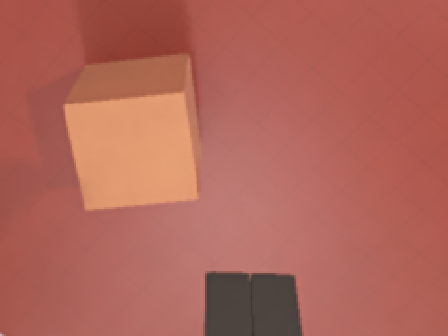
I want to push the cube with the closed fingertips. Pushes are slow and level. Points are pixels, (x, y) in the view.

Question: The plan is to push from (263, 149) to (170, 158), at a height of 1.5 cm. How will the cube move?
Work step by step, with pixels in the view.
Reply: In the view, it goes mostly left.
The center of mass is at (139, 128). Projected to the push's height, it's at (141, 119).
The push's line passes below the center of mass.
Pushing left, below the center of mass, turns it clockwise.
Answer: It slides, and turns clockwise by about 35° (seen from above).
